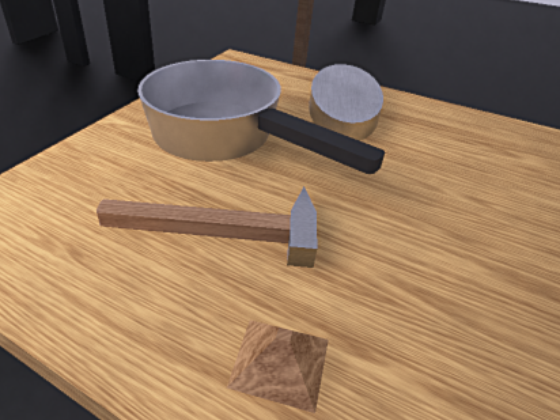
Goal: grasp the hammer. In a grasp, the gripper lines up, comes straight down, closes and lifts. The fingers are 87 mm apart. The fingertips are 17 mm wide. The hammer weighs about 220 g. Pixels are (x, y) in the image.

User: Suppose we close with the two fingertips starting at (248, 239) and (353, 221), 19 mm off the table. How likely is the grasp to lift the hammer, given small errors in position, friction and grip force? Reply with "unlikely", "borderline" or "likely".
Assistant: borderline
